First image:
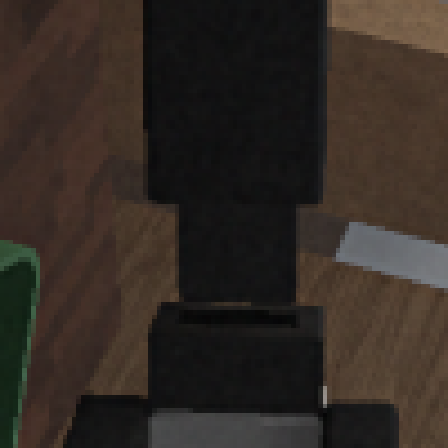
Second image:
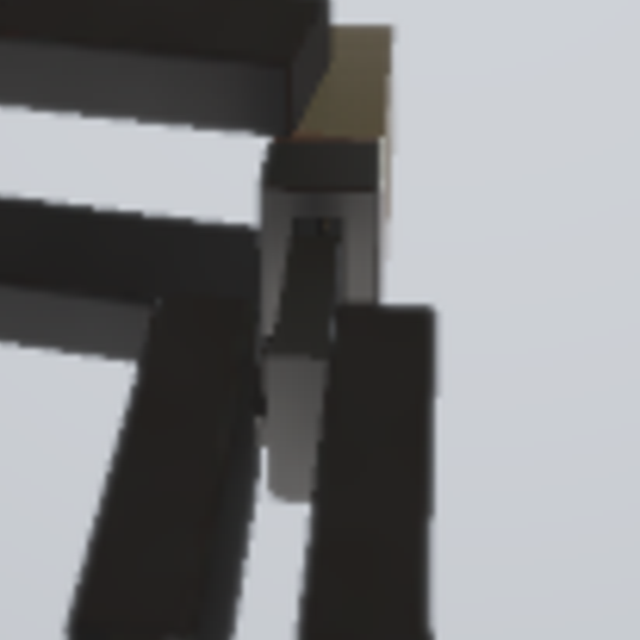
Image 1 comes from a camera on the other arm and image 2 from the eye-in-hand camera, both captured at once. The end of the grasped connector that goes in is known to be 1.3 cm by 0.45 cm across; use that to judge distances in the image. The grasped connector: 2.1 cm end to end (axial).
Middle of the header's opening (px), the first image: (238, 318)
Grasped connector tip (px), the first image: (238, 296)
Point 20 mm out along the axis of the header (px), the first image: (237, 147)
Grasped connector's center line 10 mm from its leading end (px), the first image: (237, 212)
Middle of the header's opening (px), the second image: (319, 280)
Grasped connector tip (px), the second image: (316, 295)
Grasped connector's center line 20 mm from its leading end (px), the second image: (298, 424)
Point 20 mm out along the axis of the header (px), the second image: (301, 406)
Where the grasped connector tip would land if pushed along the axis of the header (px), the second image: (319, 280)
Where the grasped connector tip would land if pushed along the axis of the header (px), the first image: (238, 318)
